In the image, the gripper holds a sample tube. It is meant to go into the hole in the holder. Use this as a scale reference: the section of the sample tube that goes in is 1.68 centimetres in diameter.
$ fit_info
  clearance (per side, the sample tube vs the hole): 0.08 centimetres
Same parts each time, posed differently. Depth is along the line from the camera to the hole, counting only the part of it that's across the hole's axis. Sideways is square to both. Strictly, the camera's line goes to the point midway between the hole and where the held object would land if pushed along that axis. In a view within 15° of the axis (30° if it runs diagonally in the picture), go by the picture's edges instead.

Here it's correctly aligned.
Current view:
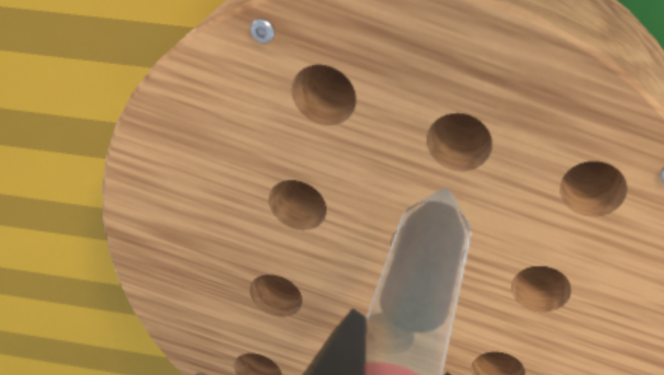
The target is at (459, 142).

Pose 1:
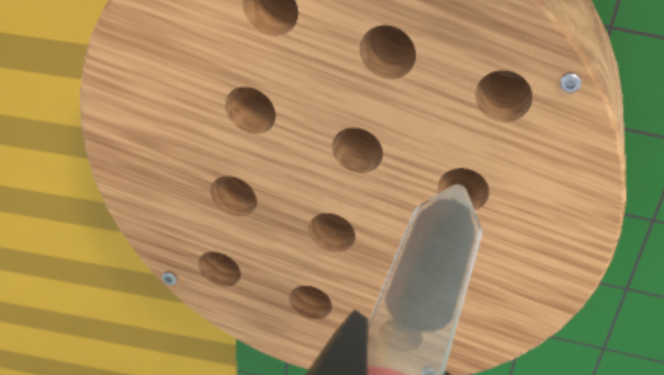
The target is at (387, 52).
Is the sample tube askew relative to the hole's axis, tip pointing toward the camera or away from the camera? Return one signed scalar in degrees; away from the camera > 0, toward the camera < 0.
-2

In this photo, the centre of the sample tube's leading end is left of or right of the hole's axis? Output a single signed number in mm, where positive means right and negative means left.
32.5
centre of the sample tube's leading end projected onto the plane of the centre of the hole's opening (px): (489, 75)
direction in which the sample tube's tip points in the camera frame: [0.22, -0.58, 0.78]

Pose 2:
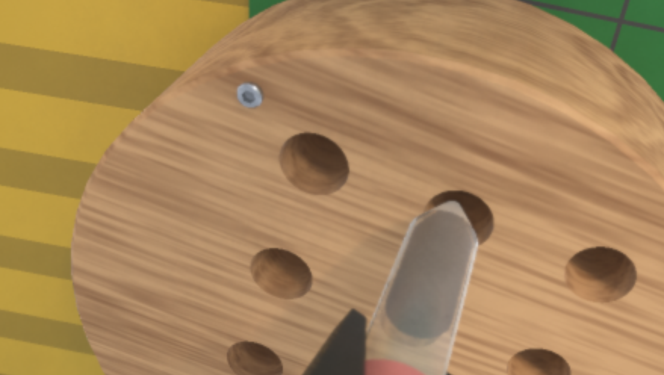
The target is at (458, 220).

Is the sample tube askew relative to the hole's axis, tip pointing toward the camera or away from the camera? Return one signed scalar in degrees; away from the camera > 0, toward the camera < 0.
2

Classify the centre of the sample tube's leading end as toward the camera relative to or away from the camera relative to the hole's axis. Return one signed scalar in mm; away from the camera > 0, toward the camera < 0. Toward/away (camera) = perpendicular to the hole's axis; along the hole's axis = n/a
-5.2

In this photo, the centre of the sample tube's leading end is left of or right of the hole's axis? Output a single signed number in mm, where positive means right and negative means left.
-2.2
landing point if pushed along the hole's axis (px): (454, 202)
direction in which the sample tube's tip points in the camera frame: [0.19, -0.51, 0.84]

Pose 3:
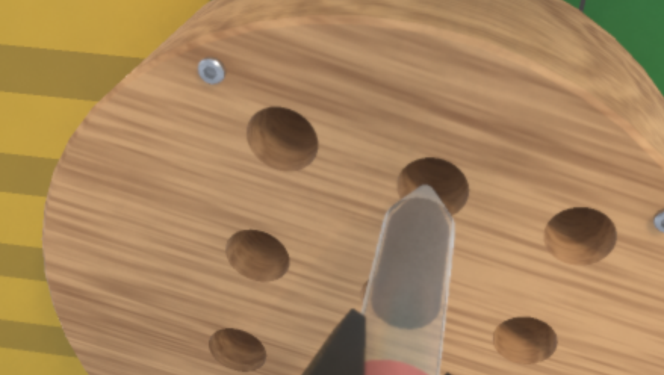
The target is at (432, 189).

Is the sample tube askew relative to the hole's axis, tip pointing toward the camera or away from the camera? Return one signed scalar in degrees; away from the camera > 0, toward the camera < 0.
0

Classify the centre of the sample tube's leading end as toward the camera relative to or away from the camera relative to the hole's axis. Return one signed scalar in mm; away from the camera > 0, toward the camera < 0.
-0.6

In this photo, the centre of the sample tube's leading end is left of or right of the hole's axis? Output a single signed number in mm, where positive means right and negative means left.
-1.6
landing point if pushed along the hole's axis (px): (427, 185)
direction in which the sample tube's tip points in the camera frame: [0.09, -0.56, 0.82]

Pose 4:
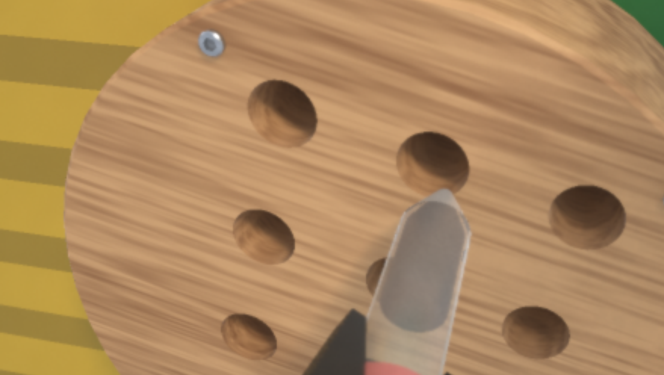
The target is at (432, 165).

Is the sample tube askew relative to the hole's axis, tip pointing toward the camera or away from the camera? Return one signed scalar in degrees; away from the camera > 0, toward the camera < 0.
-1

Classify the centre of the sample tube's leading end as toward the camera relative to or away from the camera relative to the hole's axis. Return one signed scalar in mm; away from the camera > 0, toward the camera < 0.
5.8

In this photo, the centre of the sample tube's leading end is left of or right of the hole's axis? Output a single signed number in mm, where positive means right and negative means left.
5.8
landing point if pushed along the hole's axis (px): (445, 193)
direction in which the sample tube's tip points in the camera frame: [0.17, -0.55, 0.82]

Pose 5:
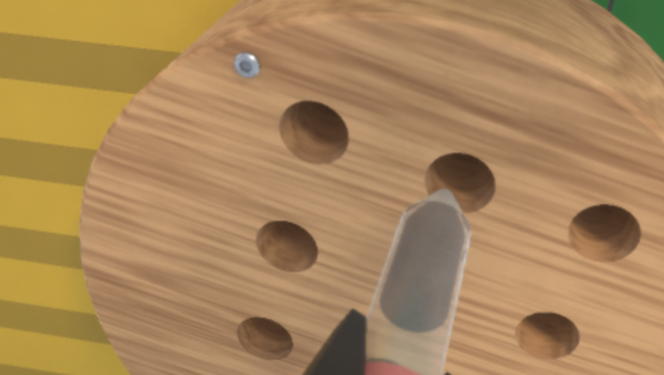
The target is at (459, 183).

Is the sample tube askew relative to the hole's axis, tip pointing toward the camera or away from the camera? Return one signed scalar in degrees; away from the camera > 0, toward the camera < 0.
0

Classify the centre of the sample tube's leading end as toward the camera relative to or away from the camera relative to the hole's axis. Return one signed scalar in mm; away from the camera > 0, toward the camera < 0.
-0.7

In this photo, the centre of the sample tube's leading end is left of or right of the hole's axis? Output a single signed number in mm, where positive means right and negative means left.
-2.9
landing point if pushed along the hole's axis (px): (449, 178)
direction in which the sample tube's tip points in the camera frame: [0.17, -0.55, 0.82]
